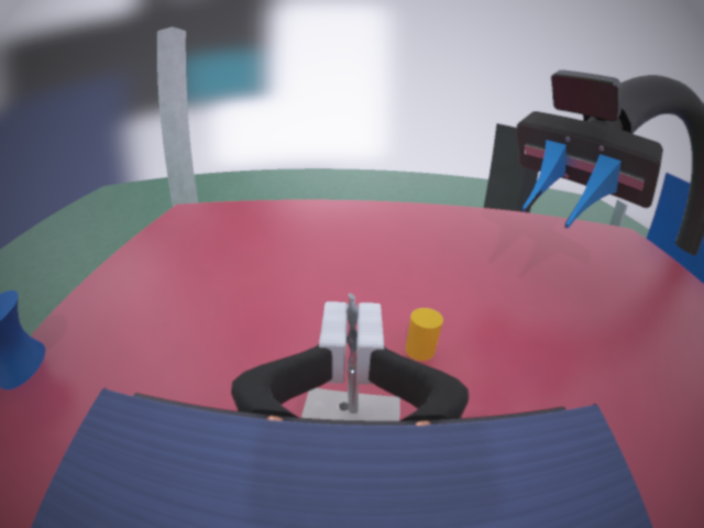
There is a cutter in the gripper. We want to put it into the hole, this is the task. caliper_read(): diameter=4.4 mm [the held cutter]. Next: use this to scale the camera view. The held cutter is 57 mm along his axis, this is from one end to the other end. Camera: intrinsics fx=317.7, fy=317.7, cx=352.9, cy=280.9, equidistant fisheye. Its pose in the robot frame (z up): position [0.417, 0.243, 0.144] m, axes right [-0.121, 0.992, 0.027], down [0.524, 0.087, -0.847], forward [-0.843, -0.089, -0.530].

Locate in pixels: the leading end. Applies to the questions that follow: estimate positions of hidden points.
(353, 410)
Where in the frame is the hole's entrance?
(344, 406)
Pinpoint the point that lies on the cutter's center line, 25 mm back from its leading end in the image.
(352, 369)
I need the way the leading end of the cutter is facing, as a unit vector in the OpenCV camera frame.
[0.01, 0.90, 0.44]
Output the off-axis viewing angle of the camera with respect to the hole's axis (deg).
35.4
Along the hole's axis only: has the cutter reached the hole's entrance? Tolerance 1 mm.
yes
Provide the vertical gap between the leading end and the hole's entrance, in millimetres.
0.3
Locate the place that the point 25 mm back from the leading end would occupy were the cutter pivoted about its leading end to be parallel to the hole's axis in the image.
(355, 373)
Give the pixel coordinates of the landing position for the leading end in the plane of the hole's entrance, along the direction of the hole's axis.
(353, 411)
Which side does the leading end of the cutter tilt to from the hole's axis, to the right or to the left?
right
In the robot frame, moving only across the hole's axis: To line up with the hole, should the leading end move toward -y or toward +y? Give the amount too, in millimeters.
4.3 mm -y
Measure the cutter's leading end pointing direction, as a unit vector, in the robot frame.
[0.10, 0.05, -0.99]
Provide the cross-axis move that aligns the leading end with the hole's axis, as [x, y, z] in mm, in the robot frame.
[-2.0, -4.3, 0.0]
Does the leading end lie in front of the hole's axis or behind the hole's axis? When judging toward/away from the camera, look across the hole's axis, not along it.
in front
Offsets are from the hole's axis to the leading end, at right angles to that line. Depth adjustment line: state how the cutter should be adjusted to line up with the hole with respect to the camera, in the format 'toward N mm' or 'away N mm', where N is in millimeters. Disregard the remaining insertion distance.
away 2.5 mm
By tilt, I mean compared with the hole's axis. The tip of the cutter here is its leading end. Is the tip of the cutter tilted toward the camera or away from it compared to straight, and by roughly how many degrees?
Toward the camera, 5.9°
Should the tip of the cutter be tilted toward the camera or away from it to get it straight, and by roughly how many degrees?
Away from the camera, 5.9°
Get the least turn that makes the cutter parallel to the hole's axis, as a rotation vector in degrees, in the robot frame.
[-3, 6, 0]
